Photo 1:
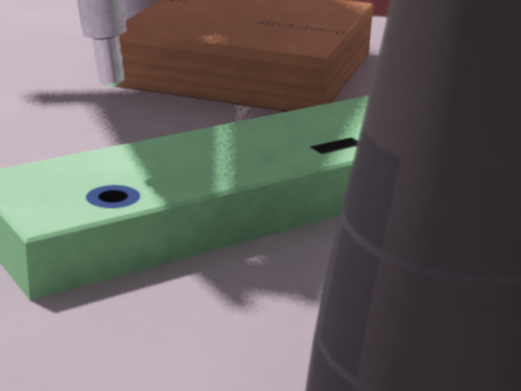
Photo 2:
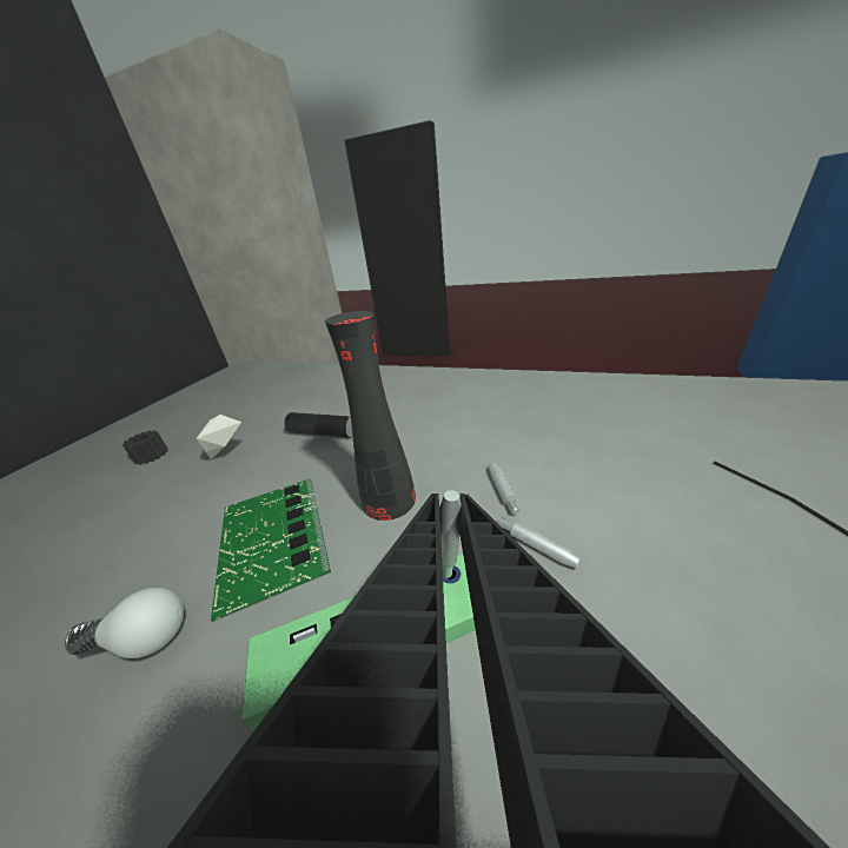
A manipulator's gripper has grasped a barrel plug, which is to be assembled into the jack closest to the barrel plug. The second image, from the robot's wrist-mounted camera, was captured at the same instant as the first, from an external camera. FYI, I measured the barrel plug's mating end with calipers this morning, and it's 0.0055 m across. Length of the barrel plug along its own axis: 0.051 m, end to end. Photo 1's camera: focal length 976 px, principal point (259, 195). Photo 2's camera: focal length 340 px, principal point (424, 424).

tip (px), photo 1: (112, 83)
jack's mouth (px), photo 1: (113, 196)
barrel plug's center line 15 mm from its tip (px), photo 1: (101, 12)
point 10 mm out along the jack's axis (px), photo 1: (111, 151)
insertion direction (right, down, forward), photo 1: [-0.04, 0.90, 0.43]
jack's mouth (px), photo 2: (450, 574)
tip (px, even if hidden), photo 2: (446, 573)
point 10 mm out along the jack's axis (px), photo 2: (449, 562)
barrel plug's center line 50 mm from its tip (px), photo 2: (451, 496)
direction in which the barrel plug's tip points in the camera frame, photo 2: [-0.01, 0.84, 0.55]
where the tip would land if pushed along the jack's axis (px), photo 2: (449, 598)
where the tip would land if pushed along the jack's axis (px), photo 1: (115, 169)
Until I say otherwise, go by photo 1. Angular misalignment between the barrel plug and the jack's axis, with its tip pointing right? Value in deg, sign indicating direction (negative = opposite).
7
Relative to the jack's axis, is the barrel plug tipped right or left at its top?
left
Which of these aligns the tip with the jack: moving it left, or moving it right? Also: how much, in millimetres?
left, 0.6 mm
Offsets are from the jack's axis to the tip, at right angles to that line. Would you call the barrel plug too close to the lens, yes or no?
No
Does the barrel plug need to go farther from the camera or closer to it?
Closer to the camera, by 13.3 mm.
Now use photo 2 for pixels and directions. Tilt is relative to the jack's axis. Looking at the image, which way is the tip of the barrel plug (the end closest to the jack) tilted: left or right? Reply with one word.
left
